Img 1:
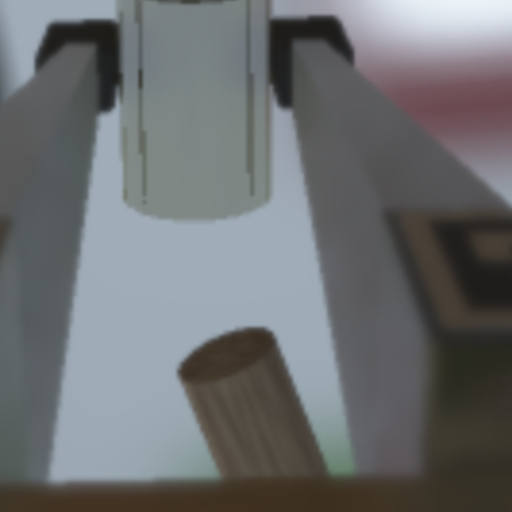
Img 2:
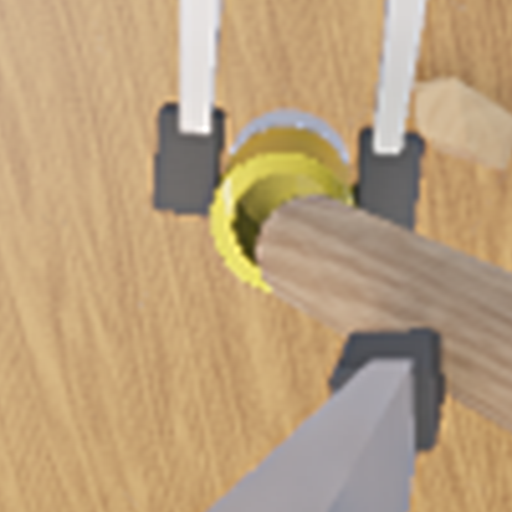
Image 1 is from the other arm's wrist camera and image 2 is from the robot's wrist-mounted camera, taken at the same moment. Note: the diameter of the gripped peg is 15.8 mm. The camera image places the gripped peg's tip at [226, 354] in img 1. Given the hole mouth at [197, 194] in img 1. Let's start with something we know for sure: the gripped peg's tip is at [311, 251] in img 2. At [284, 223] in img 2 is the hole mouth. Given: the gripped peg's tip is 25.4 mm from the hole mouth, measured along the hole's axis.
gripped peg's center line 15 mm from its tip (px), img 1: [260, 439]
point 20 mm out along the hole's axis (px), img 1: [199, 318]
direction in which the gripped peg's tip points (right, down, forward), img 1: [-0.36, -0.91, -0.21]
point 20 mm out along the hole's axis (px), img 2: [282, 249]
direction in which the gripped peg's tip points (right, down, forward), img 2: [-0.50, -0.25, 0.83]
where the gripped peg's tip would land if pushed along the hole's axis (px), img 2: [311, 218]
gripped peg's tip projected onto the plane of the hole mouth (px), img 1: [224, 196]

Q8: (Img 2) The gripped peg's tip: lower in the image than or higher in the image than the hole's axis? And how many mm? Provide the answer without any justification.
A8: higher, 0.7 mm

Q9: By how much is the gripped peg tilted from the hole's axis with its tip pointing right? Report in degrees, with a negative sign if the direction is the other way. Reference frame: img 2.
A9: -20.4
